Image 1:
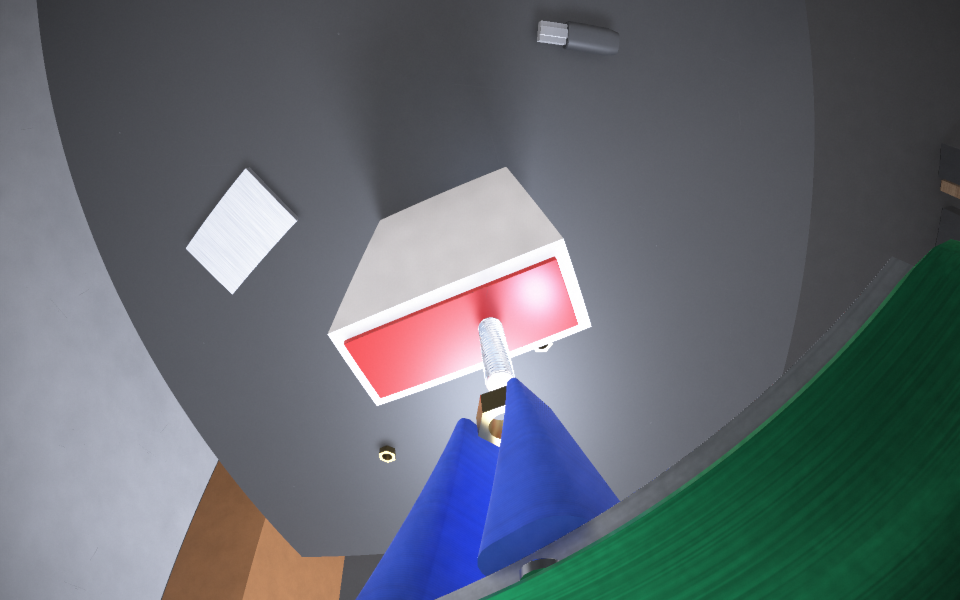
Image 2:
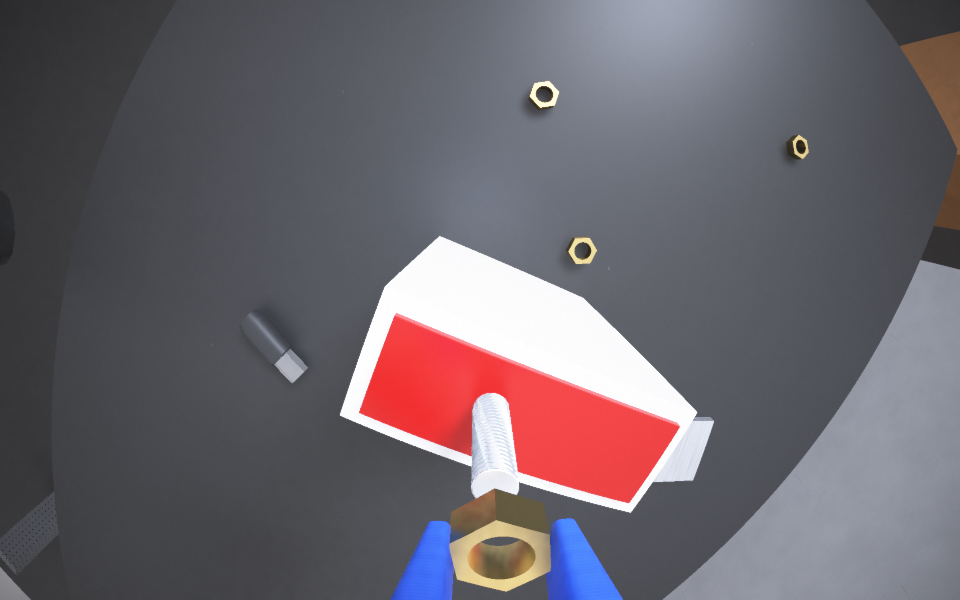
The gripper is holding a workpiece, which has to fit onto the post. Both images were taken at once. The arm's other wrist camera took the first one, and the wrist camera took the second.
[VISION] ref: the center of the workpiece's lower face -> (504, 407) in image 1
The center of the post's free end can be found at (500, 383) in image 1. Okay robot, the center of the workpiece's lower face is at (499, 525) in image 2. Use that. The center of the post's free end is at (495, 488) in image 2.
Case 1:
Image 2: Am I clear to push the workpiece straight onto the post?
Yes. It's lined up and straight, so slide it straight on.
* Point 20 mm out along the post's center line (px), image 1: (511, 438)
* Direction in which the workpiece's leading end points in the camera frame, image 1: [-0.08, -0.46, 0.89]
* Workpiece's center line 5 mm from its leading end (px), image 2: (501, 549)
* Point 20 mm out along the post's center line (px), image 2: (500, 583)
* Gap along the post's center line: 8.9 mm
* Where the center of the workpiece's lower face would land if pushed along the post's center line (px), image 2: (497, 488)
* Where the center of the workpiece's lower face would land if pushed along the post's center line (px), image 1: (499, 384)
